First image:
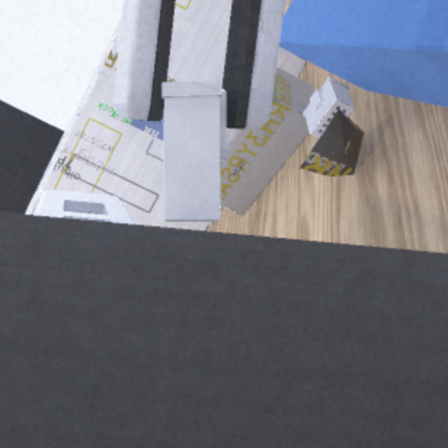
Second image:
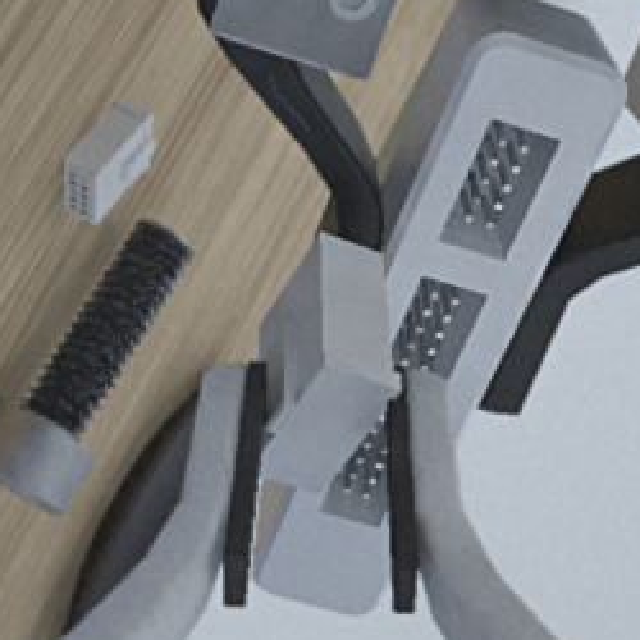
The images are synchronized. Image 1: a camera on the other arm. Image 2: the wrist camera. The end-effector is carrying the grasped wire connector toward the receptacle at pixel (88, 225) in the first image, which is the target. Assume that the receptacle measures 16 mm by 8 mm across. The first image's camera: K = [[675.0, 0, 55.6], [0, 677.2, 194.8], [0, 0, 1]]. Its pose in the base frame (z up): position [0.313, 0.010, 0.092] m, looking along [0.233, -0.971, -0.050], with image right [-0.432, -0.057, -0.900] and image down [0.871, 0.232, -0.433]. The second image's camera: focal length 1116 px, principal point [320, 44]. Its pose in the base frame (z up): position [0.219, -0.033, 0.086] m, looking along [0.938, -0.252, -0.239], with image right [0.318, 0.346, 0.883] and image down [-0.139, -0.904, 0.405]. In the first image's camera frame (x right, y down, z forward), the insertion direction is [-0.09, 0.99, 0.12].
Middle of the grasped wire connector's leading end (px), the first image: [189, 221]
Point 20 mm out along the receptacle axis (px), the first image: [100, 96]
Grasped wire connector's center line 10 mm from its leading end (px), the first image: [189, 154]
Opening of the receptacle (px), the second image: [430, 340]
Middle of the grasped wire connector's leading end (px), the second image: [319, 288]
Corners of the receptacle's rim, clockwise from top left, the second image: [422, 275], [488, 295], [438, 402], [374, 384]
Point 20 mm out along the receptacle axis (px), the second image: [444, 466]
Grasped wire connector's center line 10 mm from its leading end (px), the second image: [320, 358]
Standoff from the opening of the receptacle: 2.7 mm
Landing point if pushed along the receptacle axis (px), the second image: [320, 274]
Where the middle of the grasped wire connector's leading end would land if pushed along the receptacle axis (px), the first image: [187, 239]
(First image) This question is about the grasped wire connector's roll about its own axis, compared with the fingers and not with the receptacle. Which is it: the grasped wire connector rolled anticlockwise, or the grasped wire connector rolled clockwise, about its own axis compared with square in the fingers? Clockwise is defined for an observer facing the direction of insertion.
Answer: Clockwise
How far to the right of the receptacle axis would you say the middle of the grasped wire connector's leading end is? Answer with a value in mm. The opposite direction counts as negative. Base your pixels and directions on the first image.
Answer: +15.3
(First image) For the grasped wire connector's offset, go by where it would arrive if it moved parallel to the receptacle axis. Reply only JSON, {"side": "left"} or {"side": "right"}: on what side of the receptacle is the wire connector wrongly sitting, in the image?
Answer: {"side": "right"}
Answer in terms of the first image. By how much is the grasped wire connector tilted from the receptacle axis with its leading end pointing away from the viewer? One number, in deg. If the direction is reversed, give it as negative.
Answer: -8
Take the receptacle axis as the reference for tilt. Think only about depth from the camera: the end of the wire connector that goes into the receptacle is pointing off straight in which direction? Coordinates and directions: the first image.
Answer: Toward the camera
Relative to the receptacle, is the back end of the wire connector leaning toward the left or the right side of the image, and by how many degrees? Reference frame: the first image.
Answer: Toward the left side, 6 degrees
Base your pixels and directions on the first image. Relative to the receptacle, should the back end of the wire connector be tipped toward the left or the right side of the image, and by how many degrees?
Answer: Toward the right side, 6 degrees
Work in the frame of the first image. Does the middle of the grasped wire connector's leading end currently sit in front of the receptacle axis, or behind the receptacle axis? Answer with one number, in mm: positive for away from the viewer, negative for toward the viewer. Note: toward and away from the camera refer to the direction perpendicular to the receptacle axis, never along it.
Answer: -2.5
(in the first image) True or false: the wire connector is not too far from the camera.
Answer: True
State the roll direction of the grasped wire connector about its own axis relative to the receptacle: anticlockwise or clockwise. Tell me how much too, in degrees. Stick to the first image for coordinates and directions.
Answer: 8 deg clockwise
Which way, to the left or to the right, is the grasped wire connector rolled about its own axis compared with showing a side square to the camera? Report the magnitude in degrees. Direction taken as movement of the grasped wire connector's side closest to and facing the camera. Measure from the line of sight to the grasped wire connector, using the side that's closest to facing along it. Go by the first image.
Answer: 3 deg right
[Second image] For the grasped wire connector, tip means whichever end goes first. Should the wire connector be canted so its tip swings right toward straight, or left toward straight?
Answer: Right
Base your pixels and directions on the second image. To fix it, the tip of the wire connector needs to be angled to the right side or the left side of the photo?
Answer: It needs to be angled to the right side.
